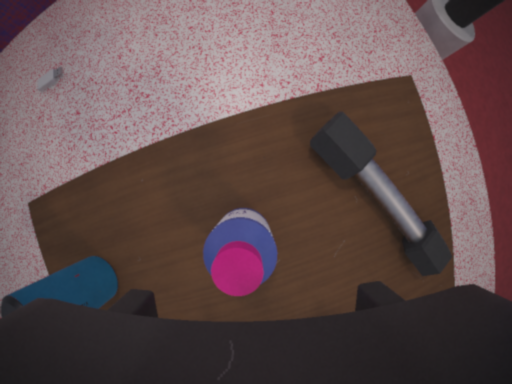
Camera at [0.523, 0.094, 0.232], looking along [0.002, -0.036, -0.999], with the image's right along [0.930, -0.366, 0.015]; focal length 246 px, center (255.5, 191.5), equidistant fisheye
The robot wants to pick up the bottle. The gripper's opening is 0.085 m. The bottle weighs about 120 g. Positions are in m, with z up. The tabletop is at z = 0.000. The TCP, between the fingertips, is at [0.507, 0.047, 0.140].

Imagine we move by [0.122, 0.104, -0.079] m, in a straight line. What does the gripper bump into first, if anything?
Nothing
